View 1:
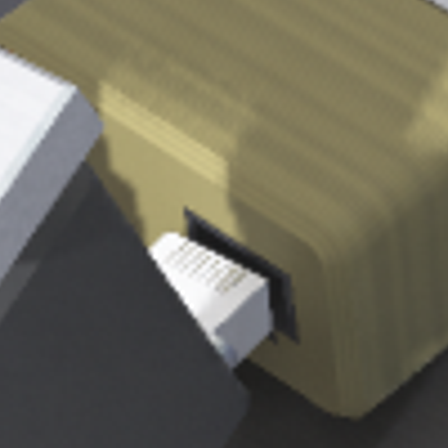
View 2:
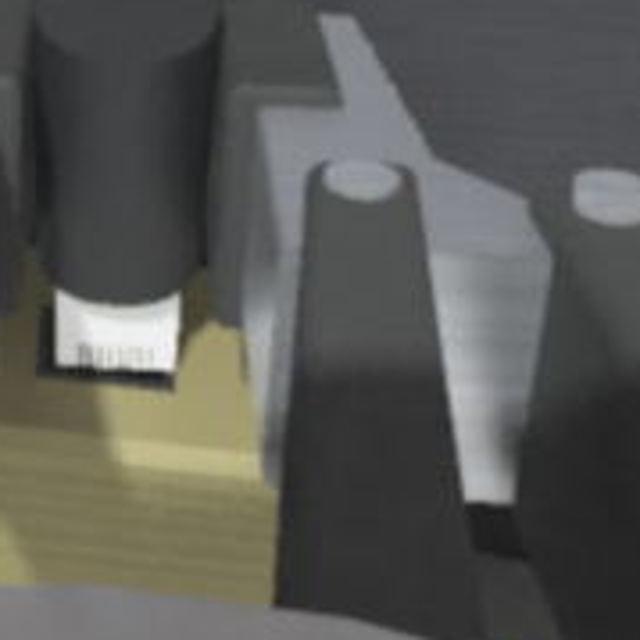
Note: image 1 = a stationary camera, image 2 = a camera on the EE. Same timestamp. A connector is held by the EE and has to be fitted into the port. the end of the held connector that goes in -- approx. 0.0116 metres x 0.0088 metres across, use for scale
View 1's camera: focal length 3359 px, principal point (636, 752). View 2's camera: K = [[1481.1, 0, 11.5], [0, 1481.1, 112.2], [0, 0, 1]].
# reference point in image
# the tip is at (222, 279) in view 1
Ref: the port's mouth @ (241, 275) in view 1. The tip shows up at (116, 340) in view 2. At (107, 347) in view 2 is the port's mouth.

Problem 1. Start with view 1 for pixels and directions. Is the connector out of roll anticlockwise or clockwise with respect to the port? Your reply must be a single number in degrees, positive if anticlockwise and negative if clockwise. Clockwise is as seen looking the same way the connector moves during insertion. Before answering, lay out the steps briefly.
Across its tip, its midline runs from (175, 255) to (271, 304)
Matched to the port, that would run from (175, 255) to (271, 303)
So it's rolled about 0°
Answer: 0

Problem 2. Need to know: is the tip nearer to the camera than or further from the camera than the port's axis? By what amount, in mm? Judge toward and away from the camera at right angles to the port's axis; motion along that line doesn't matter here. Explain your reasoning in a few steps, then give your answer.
View 1: tip at (222, 279), port at (241, 275)
View 2: tip at (116, 340), port at (107, 347)
Let g be the gap along the axis, d the offset away from view 1's camera, and s the offset downward in view 1
s ≈ -0.8 mm
In view 1 it looks 1.7 mm out along the axis: 0.9 g + 0.44 d = 1.7
In view 2 it looks 0.8 mm across the axis (right is positive): 0.49 d - 0.87 s = 0.8
Solving: g = 1.8 mm, d = 0.2 mm
Answer: Further, 0.2 mm

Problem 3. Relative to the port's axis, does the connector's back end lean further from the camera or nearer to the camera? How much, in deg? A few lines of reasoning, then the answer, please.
If it were straight, the connector would be seen about 64° from end-on
It's seen about 58° from end-on
Its back end leans 64 - 58 = 6° nearer to the camera, so its tip points further from the camera
Answer: Nearer, 6°
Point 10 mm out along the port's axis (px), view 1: (166, 333)
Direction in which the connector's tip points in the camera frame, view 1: [0.56, -0.65, 0.51]
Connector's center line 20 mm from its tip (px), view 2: (120, 215)
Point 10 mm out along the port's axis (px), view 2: (120, 286)
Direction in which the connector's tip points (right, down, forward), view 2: [0.03, 0.69, 0.72]
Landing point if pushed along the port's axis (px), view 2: (113, 351)
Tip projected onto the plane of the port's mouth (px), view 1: (236, 269)

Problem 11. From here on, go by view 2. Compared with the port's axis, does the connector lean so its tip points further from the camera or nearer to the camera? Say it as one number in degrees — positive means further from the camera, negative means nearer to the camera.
3

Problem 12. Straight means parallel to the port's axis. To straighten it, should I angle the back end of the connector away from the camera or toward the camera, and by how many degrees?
Away from the camera, 3 degrees

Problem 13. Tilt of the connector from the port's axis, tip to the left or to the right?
Right
